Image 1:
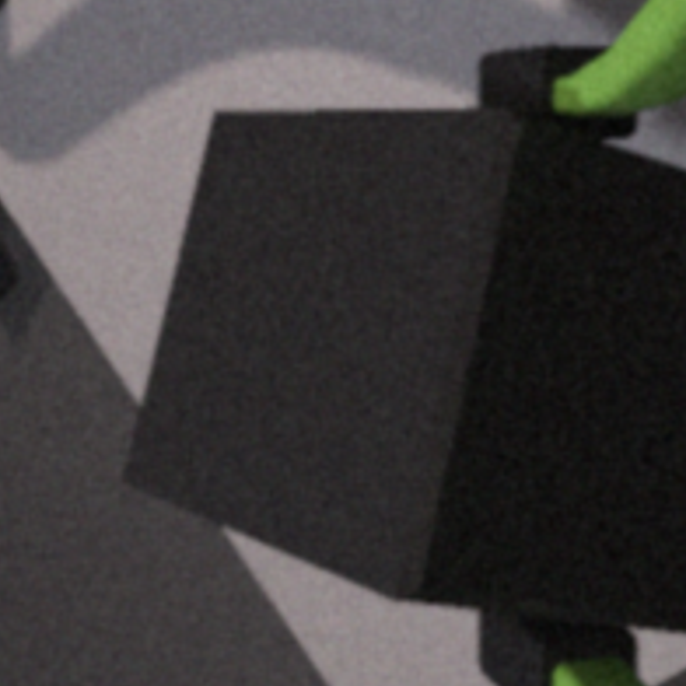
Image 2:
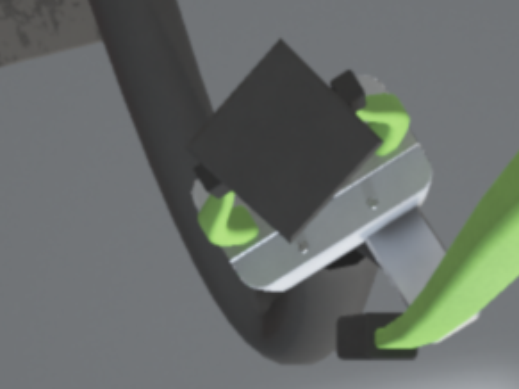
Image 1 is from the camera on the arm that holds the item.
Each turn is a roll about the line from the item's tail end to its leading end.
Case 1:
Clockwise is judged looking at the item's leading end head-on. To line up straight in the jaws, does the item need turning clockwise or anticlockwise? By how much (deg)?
15° clockwise
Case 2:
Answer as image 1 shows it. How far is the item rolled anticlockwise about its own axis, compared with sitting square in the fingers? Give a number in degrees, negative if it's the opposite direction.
-15
